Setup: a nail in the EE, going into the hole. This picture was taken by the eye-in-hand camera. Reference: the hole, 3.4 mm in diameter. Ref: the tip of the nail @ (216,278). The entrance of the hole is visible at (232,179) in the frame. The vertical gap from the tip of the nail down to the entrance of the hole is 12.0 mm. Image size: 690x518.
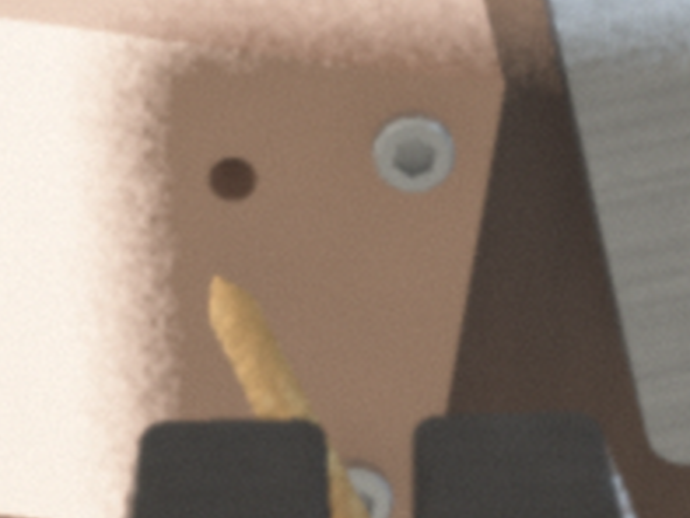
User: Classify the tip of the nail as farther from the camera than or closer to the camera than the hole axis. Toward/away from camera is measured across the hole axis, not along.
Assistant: Farther

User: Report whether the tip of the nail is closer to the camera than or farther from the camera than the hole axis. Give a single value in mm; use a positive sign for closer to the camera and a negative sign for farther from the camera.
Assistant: -1.1

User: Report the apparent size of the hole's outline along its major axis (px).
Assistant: 49 px

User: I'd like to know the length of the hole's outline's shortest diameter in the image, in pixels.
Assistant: 44 px

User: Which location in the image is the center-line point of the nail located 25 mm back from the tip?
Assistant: (320,482)

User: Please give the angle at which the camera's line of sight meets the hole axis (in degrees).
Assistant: 26°

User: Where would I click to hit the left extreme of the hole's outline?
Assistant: (208,178)

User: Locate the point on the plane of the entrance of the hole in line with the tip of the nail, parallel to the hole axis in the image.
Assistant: (219,193)

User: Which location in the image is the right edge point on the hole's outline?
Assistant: (257,180)

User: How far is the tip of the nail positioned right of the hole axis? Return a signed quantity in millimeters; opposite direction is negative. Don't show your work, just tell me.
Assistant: -0.9

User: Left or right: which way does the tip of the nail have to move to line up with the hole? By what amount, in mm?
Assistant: Right, 0.9 mm

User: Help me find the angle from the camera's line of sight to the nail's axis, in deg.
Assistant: 29°

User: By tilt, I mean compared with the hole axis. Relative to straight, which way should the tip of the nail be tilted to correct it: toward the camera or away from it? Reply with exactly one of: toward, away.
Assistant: toward

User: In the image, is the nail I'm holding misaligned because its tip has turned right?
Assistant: No

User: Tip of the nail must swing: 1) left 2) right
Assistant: 2
